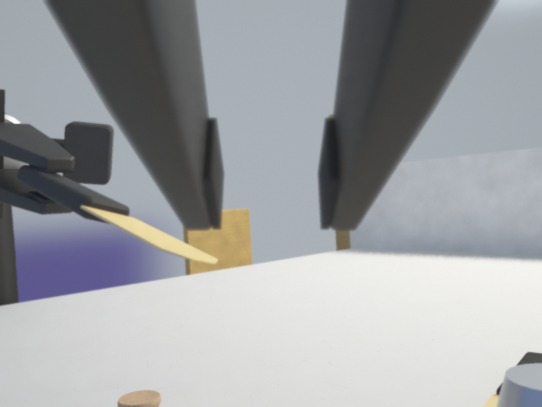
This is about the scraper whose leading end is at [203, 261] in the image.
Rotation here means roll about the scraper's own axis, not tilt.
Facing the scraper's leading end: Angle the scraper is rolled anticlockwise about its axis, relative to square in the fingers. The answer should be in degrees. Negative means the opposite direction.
-16
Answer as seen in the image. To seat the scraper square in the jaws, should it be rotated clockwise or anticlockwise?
Anticlockwise
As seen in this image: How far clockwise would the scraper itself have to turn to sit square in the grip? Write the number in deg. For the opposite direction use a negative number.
-16
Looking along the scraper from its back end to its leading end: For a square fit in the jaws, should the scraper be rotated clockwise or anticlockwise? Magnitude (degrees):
16 degrees clockwise
